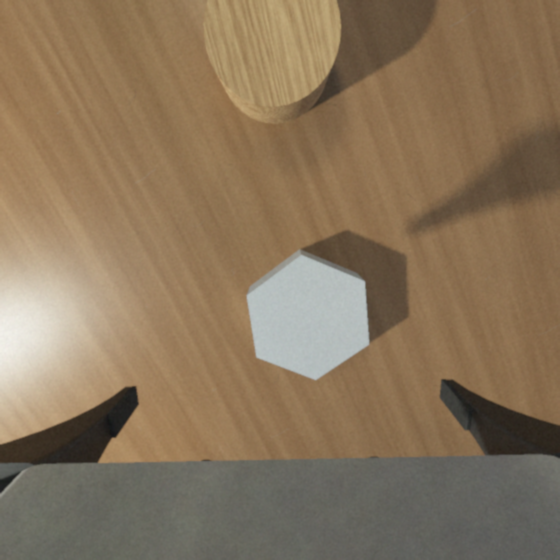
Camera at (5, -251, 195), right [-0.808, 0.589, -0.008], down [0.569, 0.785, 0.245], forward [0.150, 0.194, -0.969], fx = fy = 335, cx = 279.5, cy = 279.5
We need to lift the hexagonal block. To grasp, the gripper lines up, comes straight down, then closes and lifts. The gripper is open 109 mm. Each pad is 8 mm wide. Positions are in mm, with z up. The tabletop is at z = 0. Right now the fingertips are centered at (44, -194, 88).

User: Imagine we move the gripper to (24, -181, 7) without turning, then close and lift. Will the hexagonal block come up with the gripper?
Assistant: Yes
